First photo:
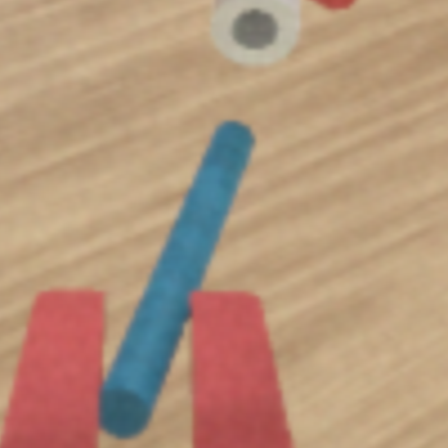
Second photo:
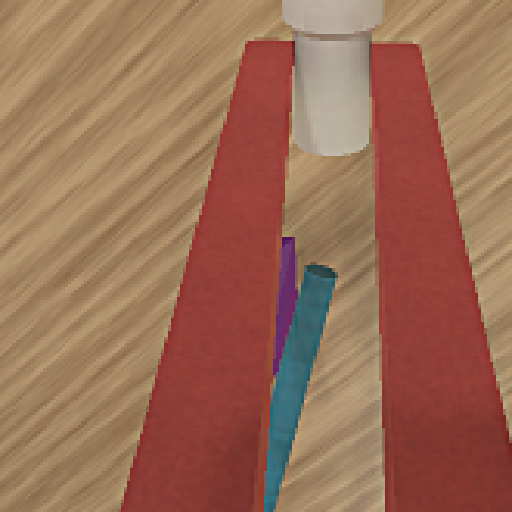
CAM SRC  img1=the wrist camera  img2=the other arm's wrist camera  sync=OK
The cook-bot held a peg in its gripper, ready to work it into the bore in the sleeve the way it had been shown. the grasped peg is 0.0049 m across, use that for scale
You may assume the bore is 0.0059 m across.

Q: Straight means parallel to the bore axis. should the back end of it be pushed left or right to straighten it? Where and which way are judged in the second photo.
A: right
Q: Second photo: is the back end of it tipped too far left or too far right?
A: left
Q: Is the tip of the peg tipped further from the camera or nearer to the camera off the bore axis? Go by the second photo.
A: further
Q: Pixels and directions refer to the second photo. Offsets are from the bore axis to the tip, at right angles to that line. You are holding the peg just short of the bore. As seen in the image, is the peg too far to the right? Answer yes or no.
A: No
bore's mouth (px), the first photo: (254, 29)
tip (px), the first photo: (233, 140)
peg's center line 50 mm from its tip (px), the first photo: (153, 336)
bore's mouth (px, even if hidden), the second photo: (331, 138)
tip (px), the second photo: (321, 271)
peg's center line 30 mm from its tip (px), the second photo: (273, 452)
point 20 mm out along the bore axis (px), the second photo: (330, 261)
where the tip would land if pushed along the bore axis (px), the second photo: (322, 136)
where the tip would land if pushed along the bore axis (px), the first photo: (242, 29)
